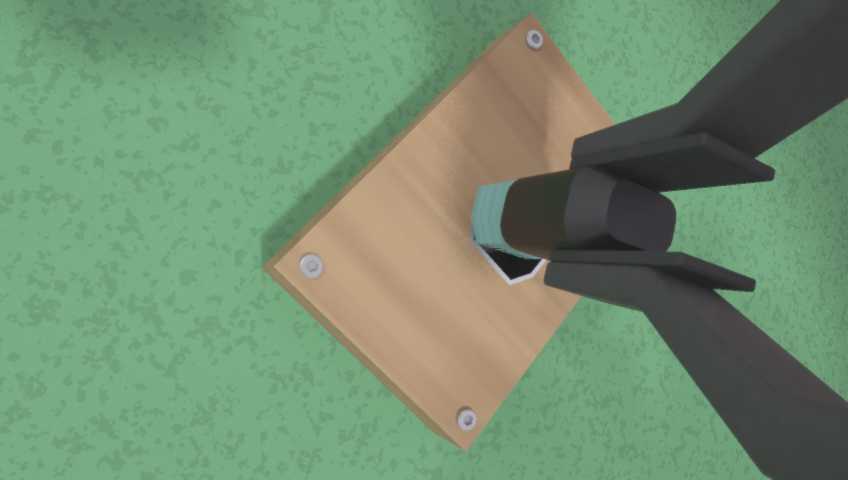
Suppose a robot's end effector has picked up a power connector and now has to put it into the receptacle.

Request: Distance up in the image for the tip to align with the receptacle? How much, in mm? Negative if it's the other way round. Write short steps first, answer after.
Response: Tip at [506, 225], receptacle at [508, 240]
Gap along the axis ≈ 0.7 mm
Pushed straight in, it lands at [505, 225]
Its miss has a component of 15.2 px up in the image
Scale that way ≈ 3.93 px/mm
Offset = 15.2 / 3.93 = 3.9 mm
Final answer: -3.9

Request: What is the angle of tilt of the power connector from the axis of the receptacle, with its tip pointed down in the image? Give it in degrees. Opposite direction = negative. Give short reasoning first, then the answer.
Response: Tip at [506, 225]
30 mm back along its center line: [587, 220]
If it were straight, that would be at [584, 212]
The difference has a component of 8.3 px down in the image
At about 4.87 px/mm, that's 8.3 / 4.87 = 1.7 mm
Its tail end leans asin(1.7 / 30) = 3° that way, so its tip points up in the image
Final answer: -3

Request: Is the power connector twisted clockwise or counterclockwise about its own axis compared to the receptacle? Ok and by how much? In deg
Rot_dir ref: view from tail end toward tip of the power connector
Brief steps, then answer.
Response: Across its tip, its midline runs from [500, 251] to [512, 199]
Matched to the receptacle, that would run from [490, 243] to [522, 206]
So it's rolled about 30° counterclockwise
Final answer: Counterclockwise, 30°
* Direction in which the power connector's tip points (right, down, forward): [-0.44, 0.00, 0.90]
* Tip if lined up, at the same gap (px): [510, 240]
